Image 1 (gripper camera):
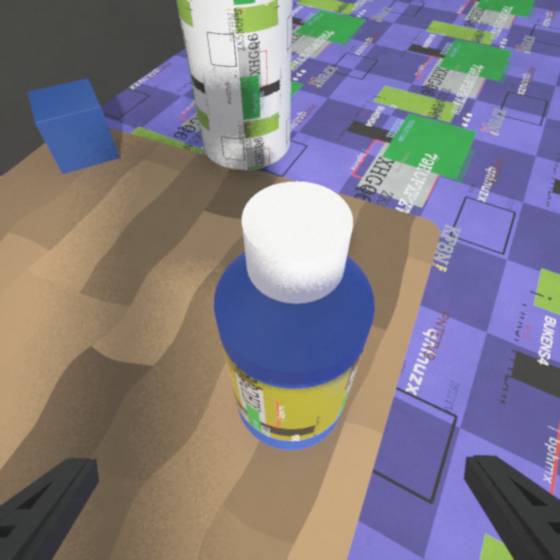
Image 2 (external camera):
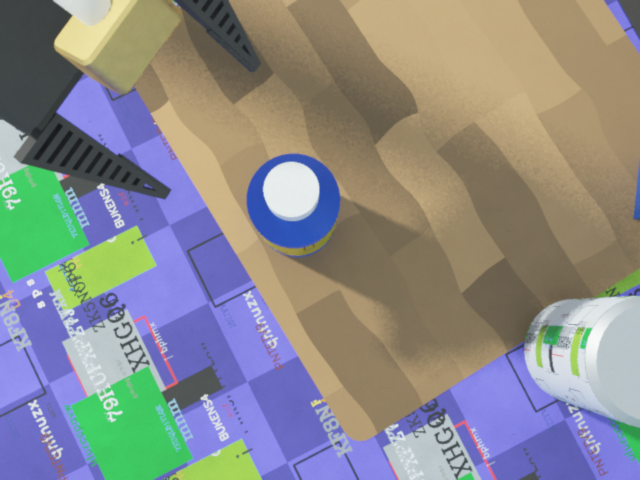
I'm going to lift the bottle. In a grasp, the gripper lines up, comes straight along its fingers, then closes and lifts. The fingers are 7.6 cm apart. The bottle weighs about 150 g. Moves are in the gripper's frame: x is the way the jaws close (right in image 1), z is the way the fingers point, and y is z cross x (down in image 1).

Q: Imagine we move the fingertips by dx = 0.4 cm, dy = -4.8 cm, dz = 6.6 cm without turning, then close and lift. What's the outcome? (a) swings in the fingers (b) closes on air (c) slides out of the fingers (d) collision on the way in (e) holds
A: e
